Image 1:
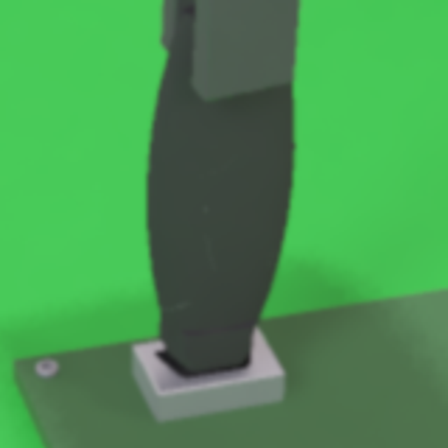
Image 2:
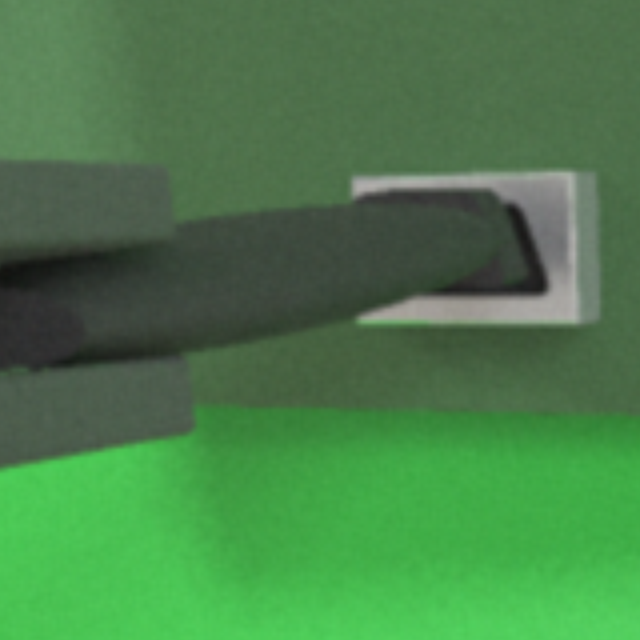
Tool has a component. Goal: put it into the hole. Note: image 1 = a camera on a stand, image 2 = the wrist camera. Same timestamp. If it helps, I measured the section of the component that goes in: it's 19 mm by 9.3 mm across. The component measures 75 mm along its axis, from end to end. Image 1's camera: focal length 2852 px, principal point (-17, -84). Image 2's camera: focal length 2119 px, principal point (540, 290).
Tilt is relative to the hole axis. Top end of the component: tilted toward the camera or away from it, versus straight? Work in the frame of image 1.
Away
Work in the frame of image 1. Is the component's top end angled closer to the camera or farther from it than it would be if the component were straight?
It's angled farther from the camera.
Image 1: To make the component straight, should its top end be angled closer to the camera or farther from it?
It should be angled closer to the camera.
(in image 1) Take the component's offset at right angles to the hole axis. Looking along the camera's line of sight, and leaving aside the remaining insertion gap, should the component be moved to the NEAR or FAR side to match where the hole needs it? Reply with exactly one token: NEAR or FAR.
FAR
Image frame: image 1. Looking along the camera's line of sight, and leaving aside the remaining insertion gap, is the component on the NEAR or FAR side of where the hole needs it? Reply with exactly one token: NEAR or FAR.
NEAR
